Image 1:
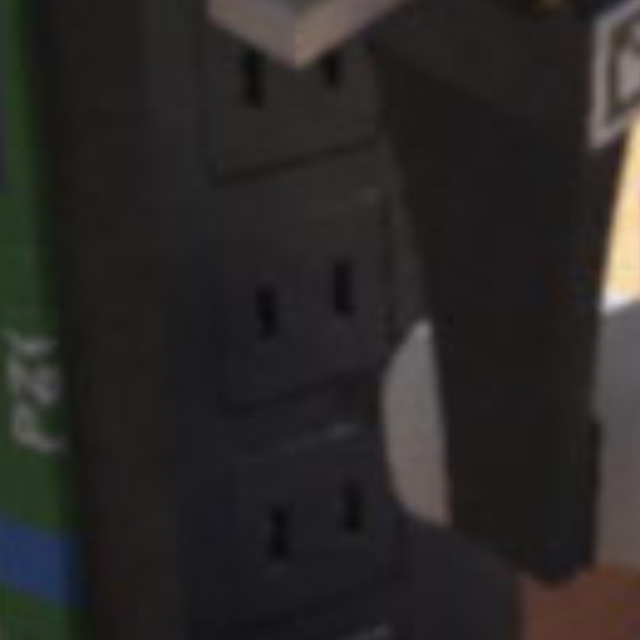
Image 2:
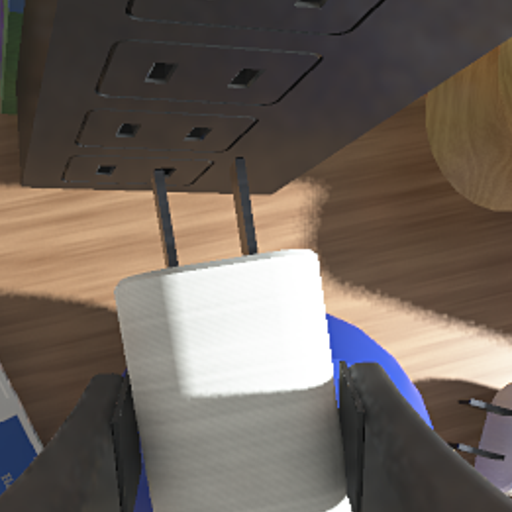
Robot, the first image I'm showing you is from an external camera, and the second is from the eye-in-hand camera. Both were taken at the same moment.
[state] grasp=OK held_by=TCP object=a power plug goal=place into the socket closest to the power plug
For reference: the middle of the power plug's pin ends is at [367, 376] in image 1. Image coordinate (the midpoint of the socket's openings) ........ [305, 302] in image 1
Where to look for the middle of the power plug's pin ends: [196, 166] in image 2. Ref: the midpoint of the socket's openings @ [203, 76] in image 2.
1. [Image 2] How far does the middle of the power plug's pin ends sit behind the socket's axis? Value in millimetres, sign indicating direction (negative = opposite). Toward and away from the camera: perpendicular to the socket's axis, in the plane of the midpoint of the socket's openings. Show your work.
Image 2: tip at [196, 166], socket at [203, 76]
Image 1: tip at [367, 376], socket at [305, 302]
Let g be the gap along the axis, d the offset away from image 2's camera, and s the offset to the right in image 2
s ≈ -1.4 mm
In image 2 it looks 12.6 mm out along the axis: 0.95 g + 0.31 d = 12.6
In image 1 it looks 6.9 mm across the axis (down is positive): 0.78 d - 0.62 s = 6.9
Solving: g = 10.7 mm, d = 7.7 mm
So: 7.7
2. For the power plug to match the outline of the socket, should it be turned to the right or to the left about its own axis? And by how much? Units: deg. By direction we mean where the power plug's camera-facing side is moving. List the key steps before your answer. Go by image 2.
Across its tip, its midline runs from [151, 173] to [240, 160]
Matched to the socket, that would run from [152, 171] to [239, 161]
So it's rolled about 7° to the left
So: 7 degrees right
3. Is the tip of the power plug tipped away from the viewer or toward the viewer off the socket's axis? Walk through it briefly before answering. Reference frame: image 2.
If it were straight, the power plug would be seen about 77° from end-on
It's seen about 79° from end-on
Its tail end leans 79 - 77 = 2° away from the viewer, so its tip points toward the viewer
So: Toward
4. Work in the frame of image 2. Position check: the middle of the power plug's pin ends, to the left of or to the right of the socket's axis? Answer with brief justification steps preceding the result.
Tip at [196, 166], socket at [203, 76]
Gap along the axis ≈ 10.8 mm
Pushed straight in, it lands at [194, 93]
Its miss has a component of 9.4 px to the left
Scale that way ≈ 6.66 px/mm
Offset = 9.4 / 6.66 = 1.4 mm
So: Left
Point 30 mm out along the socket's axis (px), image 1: [468, 346]
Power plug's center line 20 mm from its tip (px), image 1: [493, 401]
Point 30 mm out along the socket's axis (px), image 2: [208, 288]
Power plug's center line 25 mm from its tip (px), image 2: [221, 328]
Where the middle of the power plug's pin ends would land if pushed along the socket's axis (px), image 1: [311, 360]
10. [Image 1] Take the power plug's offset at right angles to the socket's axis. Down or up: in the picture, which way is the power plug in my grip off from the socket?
down
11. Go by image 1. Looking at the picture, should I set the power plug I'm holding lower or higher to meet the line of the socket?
higher
